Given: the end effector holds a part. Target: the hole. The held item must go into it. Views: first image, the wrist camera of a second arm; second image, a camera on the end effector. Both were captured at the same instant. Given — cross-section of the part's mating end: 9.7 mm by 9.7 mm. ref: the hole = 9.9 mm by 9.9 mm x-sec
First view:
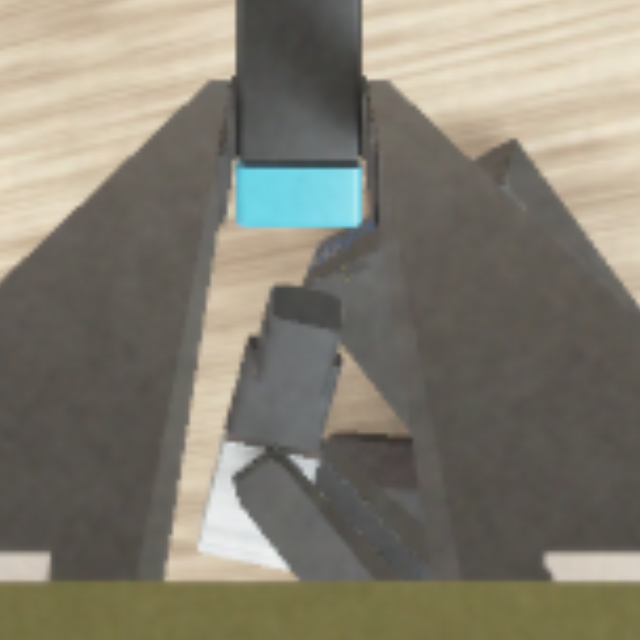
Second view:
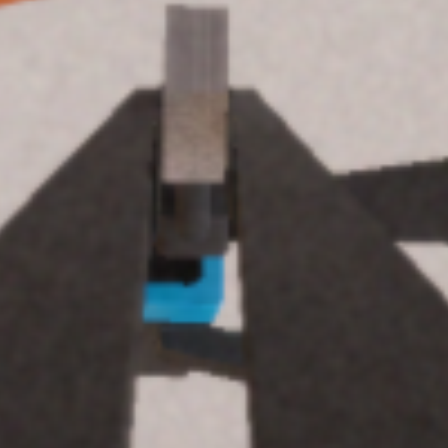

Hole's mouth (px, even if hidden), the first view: (298, 207)
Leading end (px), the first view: (306, 306)
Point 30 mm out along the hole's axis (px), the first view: (298, 429)
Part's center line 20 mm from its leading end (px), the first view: (271, 440)
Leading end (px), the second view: (193, 226)
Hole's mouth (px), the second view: (168, 248)
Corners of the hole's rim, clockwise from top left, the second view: (133, 212), (204, 216), (203, 286), (130, 282)
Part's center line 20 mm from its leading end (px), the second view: (194, 133)
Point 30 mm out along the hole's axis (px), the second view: (195, 168)
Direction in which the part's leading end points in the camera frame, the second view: [-0.02, 0.70, 0.71]
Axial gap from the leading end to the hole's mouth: 12 mm
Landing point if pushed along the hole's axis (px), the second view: (182, 257)
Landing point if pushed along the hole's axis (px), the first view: (307, 212)
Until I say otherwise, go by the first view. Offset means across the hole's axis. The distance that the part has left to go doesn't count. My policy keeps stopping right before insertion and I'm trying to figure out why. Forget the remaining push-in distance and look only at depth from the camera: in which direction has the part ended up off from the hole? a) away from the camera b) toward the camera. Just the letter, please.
b
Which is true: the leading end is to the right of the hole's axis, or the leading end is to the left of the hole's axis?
Right
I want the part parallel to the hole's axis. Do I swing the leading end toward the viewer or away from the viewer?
Away
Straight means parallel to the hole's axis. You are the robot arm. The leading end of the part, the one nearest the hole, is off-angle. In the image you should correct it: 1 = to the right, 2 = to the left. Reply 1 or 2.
2
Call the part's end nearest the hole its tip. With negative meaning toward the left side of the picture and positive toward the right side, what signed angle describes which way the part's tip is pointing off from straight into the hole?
+14°
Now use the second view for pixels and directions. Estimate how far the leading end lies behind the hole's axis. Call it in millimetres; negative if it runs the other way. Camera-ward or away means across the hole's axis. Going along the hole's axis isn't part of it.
0
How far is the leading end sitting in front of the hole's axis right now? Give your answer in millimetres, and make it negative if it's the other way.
0
